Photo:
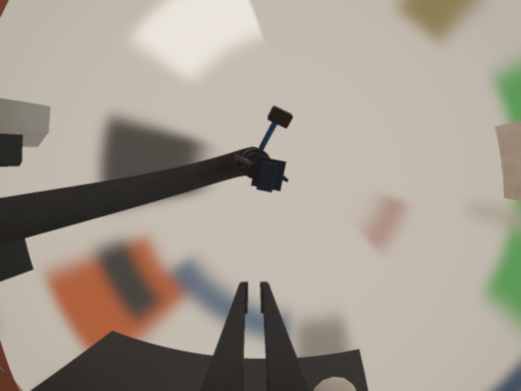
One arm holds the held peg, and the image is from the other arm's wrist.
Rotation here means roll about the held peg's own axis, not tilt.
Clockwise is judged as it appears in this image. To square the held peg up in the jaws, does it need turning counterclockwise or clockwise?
clockwise
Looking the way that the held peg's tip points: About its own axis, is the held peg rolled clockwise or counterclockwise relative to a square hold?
clockwise
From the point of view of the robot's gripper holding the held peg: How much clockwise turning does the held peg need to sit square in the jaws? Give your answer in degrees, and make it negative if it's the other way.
-12
